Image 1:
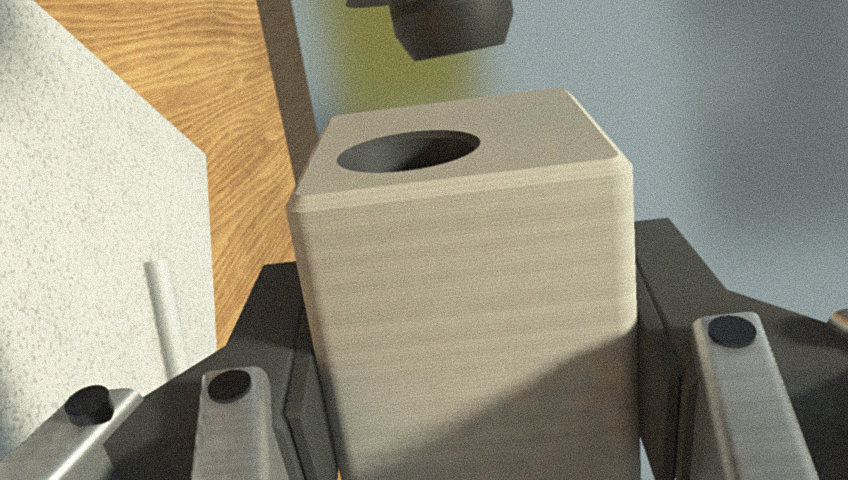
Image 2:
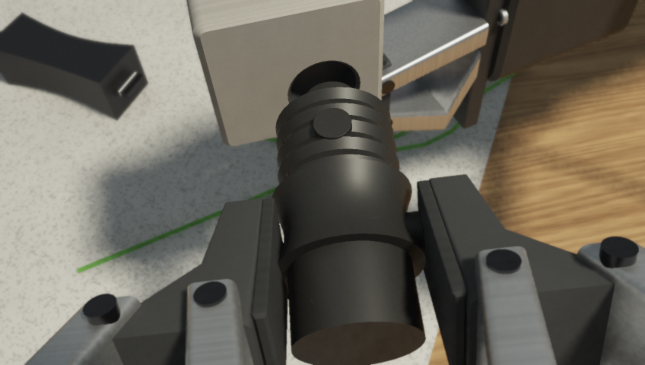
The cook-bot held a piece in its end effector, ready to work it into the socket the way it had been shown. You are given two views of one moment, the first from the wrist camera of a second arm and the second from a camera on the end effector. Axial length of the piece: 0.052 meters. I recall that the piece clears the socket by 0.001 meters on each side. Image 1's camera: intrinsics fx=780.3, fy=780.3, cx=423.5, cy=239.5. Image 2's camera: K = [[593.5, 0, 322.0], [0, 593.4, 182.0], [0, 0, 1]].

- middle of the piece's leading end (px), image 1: [459, 52]
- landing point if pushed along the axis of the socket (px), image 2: [318, 67]

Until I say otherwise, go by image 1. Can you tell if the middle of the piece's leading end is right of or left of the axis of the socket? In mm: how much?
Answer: 7.2 mm right

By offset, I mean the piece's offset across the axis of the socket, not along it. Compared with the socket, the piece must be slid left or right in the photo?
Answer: Left

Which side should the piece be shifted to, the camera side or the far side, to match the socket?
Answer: The camera side, 0.9 mm.

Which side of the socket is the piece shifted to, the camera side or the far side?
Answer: The far side, 0.9 mm.
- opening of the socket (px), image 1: [408, 149]

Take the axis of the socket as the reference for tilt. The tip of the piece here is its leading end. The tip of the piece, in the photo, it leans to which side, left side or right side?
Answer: right

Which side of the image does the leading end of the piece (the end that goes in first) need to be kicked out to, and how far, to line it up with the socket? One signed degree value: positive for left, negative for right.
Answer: 4°

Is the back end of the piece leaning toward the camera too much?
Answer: No

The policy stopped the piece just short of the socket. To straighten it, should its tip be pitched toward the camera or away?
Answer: Its tip should be pitched away from the camera.
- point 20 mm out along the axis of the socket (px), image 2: [348, 154]
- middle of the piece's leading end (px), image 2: [330, 99]
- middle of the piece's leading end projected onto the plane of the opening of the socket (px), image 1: [468, 140]
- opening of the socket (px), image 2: [324, 90]
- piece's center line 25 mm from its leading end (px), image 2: [341, 201]

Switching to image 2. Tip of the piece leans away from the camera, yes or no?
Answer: No

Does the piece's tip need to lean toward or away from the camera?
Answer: It needs to lean away from the camera.
